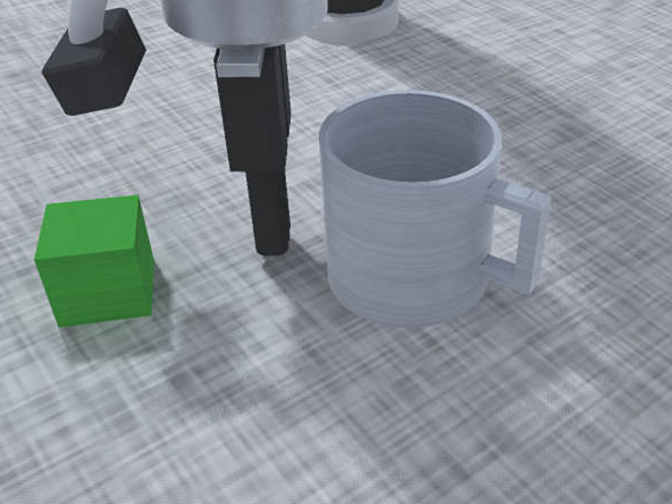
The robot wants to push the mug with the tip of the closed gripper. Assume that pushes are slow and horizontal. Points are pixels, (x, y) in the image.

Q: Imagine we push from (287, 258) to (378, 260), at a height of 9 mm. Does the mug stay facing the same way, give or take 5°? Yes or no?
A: Yes
